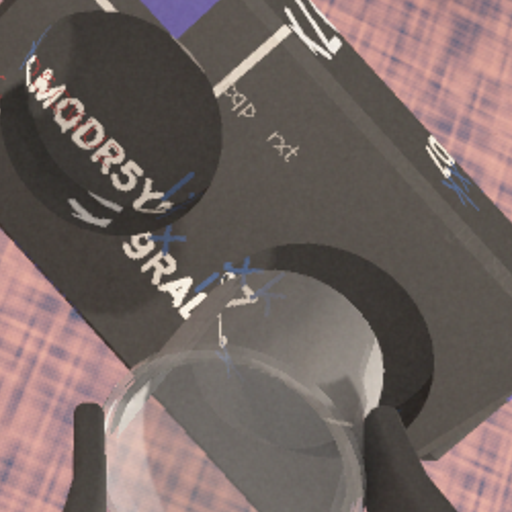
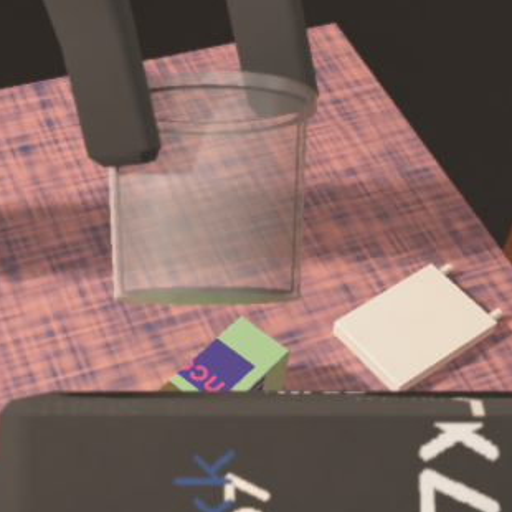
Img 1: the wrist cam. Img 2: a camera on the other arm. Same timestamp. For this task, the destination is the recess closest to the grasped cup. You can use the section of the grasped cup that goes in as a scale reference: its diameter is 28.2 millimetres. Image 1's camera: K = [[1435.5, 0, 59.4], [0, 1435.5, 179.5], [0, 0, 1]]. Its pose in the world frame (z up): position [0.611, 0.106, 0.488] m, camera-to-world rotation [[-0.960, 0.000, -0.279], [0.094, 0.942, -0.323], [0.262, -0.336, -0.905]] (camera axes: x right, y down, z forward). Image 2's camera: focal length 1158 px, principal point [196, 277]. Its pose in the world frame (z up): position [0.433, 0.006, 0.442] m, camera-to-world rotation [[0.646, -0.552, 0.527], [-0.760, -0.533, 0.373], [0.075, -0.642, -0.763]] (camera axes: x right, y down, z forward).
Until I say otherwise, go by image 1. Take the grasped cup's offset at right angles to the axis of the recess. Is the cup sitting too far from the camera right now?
No
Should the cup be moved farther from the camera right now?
Yes
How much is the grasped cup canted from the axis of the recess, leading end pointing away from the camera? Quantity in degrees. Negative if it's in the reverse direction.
-1
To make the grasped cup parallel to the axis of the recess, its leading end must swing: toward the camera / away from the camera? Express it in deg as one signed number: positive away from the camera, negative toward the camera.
1
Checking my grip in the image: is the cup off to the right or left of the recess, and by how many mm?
Left, 3.4 mm
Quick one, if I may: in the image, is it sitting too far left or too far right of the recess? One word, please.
left
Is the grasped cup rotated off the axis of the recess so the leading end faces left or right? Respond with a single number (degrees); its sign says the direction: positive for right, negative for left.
0
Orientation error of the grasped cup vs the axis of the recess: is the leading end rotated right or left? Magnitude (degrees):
0 deg
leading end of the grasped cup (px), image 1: [282, 362]
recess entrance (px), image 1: [313, 352]
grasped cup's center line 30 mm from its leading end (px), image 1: [225, 472]
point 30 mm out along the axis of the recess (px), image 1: [267, 451]
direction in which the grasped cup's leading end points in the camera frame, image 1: [0.37, -0.34, 0.87]
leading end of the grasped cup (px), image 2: [207, 299]
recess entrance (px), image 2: [175, 394]
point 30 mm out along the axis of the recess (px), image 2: [175, 200]
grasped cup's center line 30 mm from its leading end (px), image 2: [206, 105]
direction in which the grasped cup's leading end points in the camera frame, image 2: [0.00, 1.00, -0.08]
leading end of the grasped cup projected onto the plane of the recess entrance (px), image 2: [207, 394]
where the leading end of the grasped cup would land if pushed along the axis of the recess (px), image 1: [303, 319]
